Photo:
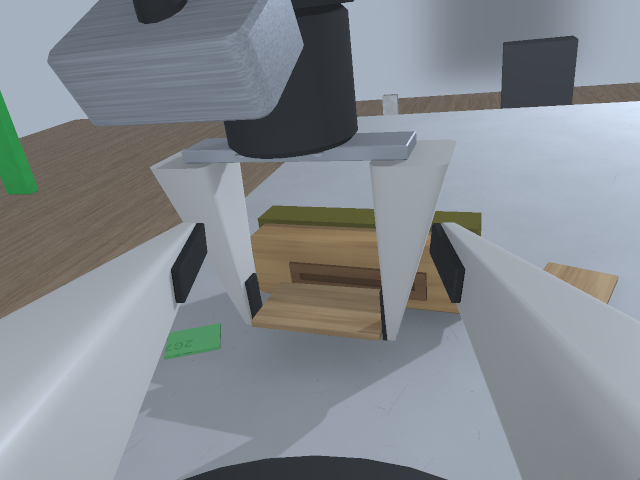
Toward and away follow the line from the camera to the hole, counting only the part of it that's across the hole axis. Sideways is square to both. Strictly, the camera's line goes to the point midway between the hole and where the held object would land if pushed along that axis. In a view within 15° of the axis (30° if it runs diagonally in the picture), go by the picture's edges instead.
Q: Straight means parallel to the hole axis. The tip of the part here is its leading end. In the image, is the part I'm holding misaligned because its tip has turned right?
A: No
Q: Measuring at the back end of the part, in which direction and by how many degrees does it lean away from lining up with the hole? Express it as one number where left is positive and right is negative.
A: -2°
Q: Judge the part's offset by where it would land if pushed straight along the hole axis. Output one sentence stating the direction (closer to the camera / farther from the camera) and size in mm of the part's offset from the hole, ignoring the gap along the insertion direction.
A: The part is 3.6 mm farther from the camera.
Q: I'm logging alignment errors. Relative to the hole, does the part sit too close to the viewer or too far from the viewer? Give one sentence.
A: It sits too far from the viewer.
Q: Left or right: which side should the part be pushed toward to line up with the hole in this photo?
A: right
